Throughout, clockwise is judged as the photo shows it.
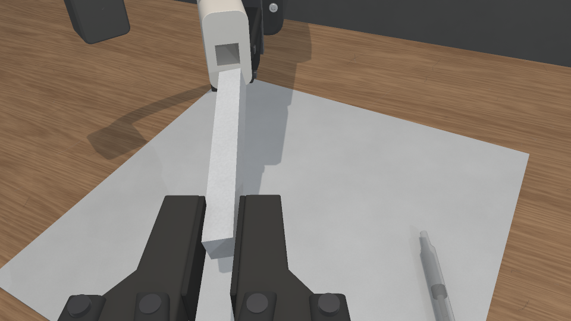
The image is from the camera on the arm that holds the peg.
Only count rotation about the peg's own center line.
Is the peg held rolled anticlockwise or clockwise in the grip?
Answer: anticlockwise
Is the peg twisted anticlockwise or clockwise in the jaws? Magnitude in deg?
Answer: anticlockwise, 10 degrees
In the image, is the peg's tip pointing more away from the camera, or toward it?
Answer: away
